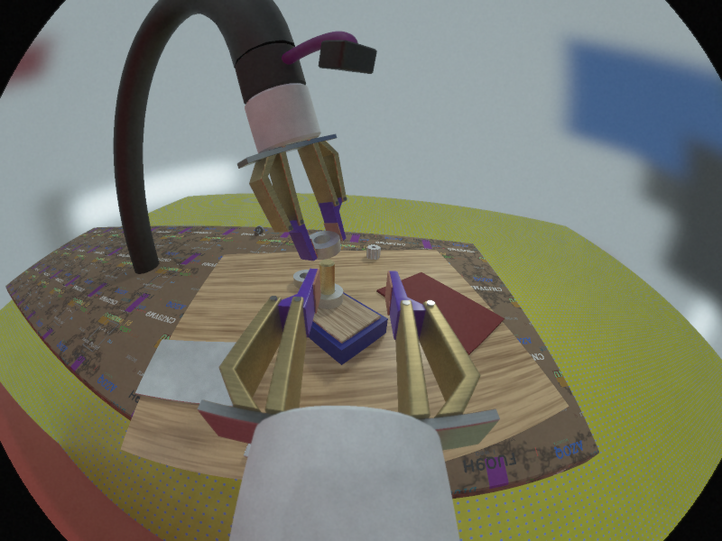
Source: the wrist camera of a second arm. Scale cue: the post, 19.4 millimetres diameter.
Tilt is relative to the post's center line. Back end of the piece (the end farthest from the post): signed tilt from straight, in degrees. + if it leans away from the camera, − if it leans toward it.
-8°

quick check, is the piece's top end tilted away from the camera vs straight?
no

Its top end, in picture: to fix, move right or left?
right

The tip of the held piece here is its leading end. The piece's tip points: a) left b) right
b

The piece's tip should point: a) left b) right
a

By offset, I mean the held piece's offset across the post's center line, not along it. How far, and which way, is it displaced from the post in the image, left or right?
3.6 mm left

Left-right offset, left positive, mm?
3.6 mm
